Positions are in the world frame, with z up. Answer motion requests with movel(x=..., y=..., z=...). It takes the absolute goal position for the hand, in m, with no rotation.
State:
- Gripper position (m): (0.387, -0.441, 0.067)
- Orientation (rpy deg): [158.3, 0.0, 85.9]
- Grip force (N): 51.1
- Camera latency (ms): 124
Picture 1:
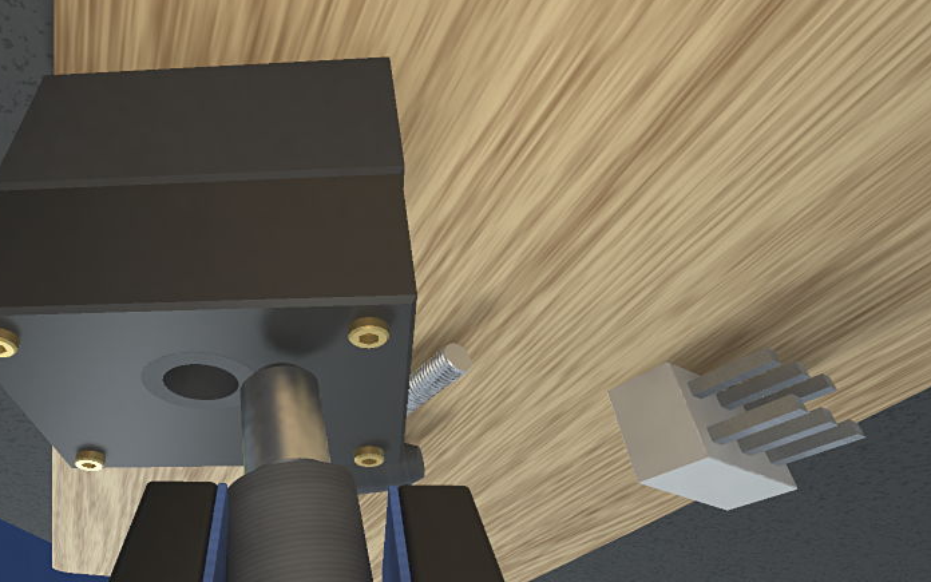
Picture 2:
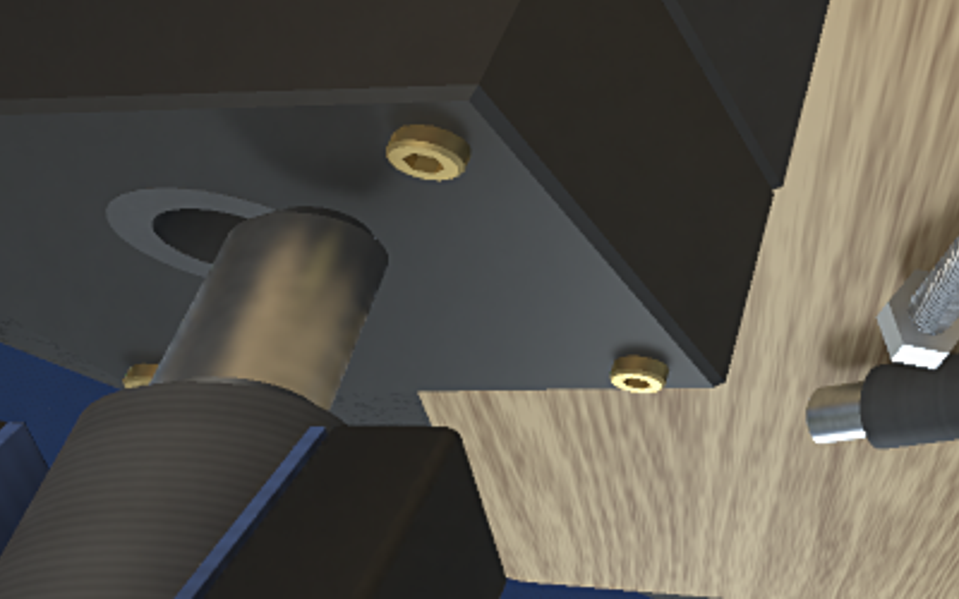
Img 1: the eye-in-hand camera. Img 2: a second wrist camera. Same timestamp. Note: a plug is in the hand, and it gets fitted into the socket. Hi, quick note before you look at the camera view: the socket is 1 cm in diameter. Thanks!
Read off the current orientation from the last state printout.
[158.3, 0.0, 85.9]
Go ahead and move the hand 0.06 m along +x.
movel(x=0.447, y=-0.441, z=0.067)
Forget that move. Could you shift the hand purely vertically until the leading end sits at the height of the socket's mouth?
movel(x=0.387, y=-0.441, z=0.065)
